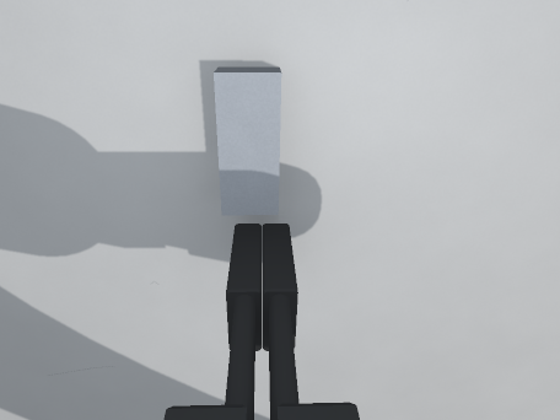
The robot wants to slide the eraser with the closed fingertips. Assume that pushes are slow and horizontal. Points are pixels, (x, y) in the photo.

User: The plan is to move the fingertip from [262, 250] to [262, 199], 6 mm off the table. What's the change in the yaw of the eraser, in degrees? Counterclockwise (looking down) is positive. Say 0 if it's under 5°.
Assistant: 0
